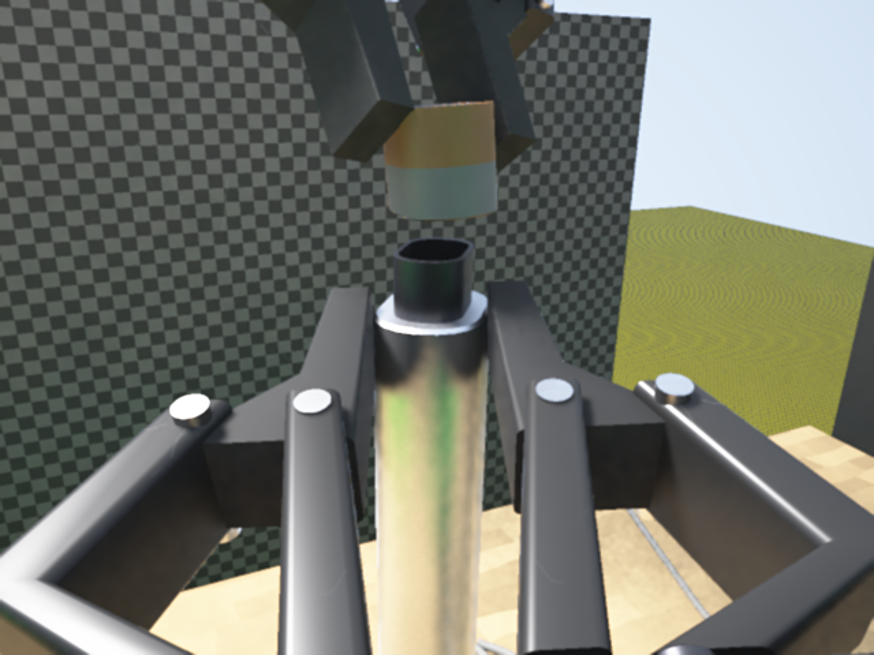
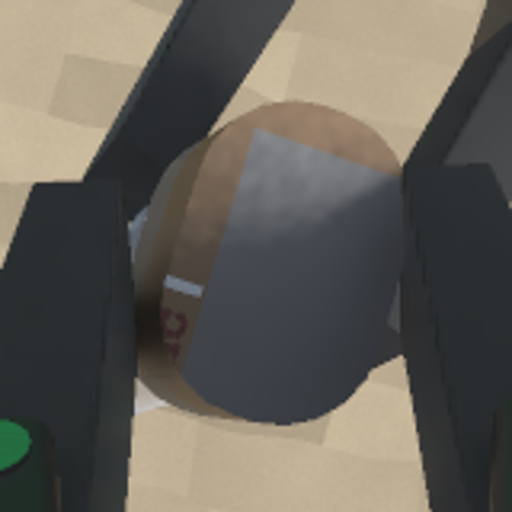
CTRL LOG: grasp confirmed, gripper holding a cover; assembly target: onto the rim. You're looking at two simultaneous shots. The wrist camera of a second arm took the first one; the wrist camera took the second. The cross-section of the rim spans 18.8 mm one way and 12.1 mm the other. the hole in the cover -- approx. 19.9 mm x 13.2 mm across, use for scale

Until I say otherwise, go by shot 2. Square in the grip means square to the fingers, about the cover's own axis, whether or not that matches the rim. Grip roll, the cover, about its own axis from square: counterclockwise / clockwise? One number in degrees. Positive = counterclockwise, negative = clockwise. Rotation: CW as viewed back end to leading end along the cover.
-19
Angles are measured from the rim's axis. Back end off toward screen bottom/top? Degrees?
Toward screen bottom, 3°
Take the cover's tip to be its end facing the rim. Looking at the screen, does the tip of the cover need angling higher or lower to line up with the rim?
Lower
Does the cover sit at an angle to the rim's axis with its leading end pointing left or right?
Left
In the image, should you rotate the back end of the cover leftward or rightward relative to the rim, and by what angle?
Leftward, 4°
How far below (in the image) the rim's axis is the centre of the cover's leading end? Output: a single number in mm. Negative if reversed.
3.8
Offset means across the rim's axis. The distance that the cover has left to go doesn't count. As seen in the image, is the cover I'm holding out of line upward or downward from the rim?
downward
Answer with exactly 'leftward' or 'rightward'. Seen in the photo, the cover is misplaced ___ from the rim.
leftward
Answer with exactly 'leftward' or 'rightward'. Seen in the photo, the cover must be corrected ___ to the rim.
rightward
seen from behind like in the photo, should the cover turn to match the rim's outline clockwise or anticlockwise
clockwise
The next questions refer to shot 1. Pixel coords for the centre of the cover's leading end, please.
(441, 209)
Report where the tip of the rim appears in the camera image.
(434, 249)
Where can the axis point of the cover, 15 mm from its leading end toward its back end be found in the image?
(435, 120)
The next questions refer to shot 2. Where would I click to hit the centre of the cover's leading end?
(231, 276)
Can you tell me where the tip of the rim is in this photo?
(265, 241)
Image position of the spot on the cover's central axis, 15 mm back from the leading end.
(281, 263)
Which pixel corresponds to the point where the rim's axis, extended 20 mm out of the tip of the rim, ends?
(319, 204)
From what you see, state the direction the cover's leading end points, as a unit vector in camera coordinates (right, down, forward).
[-0.28, 0.07, 0.96]
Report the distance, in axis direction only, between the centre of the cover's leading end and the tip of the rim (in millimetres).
5.8 mm
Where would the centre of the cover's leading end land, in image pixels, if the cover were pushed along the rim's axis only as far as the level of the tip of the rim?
(219, 284)
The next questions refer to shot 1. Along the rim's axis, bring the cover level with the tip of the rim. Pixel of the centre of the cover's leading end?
(441, 242)
